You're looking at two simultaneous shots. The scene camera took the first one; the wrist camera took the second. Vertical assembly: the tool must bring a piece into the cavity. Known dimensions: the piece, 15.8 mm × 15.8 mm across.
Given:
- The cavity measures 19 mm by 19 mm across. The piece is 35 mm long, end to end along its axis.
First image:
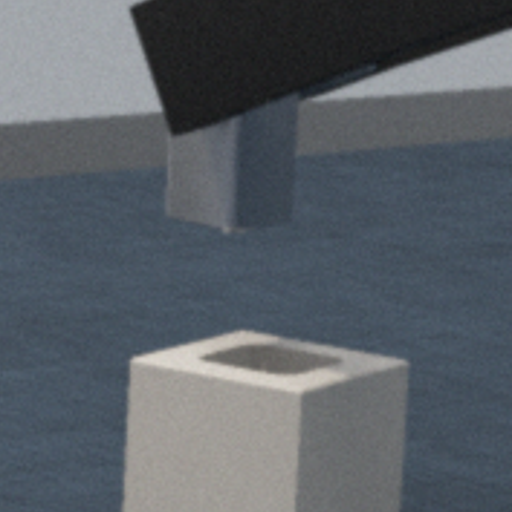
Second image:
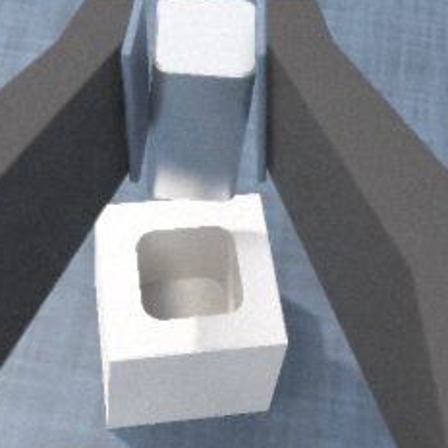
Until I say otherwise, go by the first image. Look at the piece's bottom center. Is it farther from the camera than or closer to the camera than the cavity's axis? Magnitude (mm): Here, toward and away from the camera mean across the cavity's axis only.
Farther, 5.5 mm
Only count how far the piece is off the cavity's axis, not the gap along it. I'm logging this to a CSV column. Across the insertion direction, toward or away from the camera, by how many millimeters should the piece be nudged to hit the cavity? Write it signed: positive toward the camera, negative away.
5.5
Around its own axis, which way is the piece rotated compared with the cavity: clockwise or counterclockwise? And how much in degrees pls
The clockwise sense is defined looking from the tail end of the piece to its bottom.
Clockwise, 10°
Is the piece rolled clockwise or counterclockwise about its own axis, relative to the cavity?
Clockwise
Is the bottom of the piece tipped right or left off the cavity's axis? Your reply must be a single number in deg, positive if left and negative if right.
0
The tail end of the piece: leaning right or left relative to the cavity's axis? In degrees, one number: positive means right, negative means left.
0
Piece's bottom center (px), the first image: (228, 221)
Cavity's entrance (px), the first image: (271, 359)
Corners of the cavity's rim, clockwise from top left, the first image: (188, 358), (253, 341), (352, 360), (288, 377)
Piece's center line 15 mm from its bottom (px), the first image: (233, 129)
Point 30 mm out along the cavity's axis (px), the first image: (281, 175)
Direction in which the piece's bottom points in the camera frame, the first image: [-0.05, 0.98, 0.18]
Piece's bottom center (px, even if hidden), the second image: (191, 164)
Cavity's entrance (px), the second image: (189, 271)
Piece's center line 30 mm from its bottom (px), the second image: (204, 55)
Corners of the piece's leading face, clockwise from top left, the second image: (152, 127), (234, 133), (232, 202), (147, 196)
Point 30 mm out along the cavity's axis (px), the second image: (200, 182)
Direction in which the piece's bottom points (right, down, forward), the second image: [-0.11, 0.62, 0.77]
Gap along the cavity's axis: 21.2 mm
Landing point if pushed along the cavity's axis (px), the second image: (184, 226)
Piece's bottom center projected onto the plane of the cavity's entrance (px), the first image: (221, 349)
